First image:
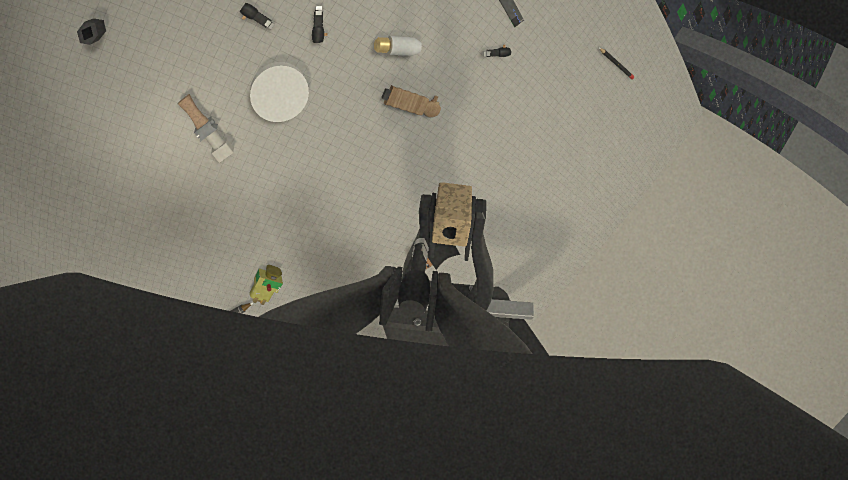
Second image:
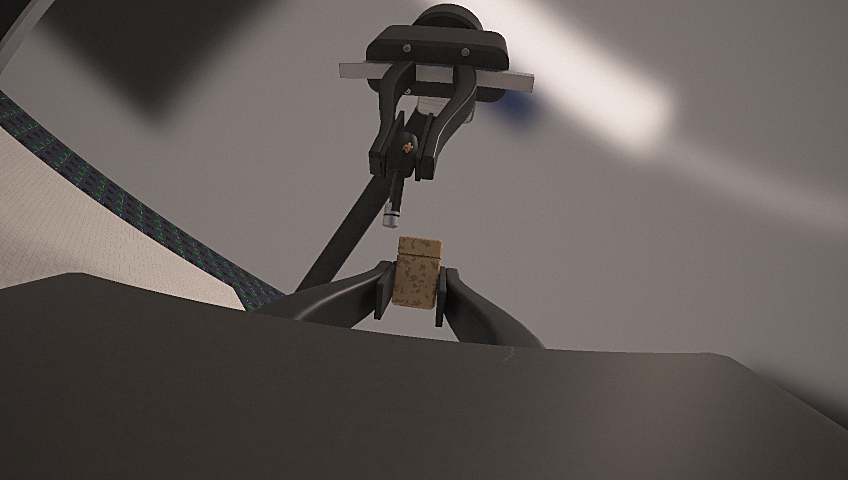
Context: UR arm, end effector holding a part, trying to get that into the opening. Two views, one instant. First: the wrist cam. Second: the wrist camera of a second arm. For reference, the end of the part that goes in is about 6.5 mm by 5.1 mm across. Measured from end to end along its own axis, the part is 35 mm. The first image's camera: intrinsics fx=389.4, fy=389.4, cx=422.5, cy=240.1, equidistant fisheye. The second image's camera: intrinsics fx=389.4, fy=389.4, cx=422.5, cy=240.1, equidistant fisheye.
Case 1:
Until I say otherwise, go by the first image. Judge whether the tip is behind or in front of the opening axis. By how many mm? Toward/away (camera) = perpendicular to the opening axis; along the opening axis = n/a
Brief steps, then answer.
The first image: tip at (422, 243), opening at (450, 232)
The second image: tip at (391, 226), opening at (422, 240)
Let g be the gap along the axis, d the offset away from the first image's camera, and s the offset to the right in the first image
s ≈ -11.0 mm
In the first image it looks 5.3 mm out along the axis: 0.7 g + 0.71 d + 0.04 s = 5.3
In the second image it looks 3.4 mm out along the axis: 1.0 g + 0.08 d + 0.01 s = 3.4
Solving: g = 3.1 mm, d = 5.0 mm
Answer: 5.0 mm behind

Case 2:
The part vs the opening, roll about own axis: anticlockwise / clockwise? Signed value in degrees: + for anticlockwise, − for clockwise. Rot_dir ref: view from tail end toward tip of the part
23

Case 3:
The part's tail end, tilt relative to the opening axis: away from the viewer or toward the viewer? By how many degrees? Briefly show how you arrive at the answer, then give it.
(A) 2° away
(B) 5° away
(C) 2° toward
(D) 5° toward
If it were straight, the part would be seen about 47° from end-on
It's seen about 42° from end-on
Its tail end leans 47 - 42 = 5° toward the viewer, so its tip points away from the viewer
Answer: D

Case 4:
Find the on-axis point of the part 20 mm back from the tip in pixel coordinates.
(416, 278)

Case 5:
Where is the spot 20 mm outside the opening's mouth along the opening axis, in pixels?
(447, 270)

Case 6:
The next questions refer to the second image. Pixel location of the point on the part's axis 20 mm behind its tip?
(399, 173)

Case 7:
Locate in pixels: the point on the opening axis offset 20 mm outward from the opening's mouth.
(428, 186)

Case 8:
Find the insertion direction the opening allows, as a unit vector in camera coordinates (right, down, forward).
[-0.12, 0.99, -0.08]

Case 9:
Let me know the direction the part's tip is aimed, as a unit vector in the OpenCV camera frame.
[-0.13, 0.98, -0.17]

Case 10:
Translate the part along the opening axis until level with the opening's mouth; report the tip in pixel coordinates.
(390, 235)

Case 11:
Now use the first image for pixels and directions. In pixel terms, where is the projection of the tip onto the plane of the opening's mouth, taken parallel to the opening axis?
(423, 238)
